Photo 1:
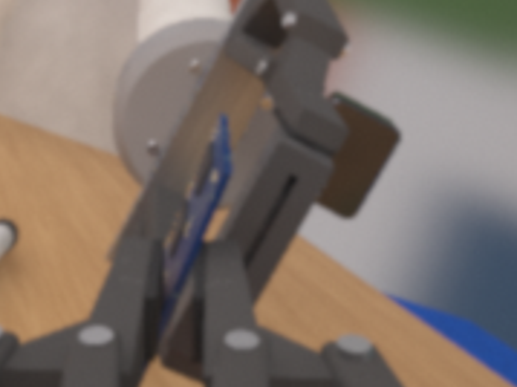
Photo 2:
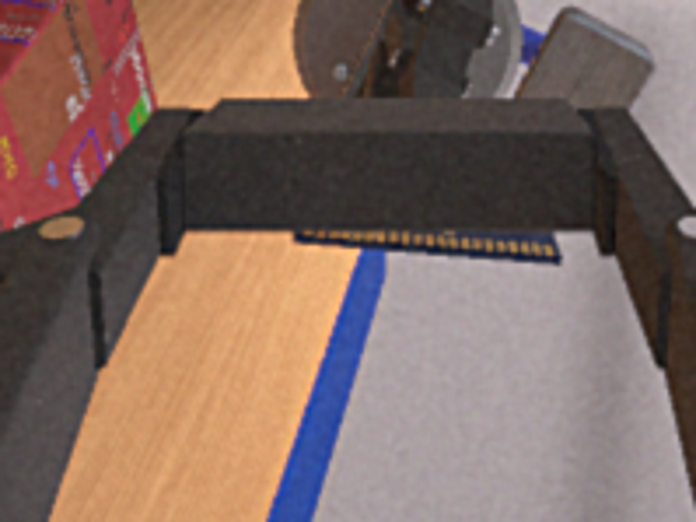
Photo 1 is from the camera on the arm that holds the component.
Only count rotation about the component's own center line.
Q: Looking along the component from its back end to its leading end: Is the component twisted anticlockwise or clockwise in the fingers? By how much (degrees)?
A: Clockwise, 20.8°
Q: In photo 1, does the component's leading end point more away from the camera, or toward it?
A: Away
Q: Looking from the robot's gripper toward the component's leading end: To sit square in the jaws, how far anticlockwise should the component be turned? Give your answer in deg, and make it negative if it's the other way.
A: 20.8
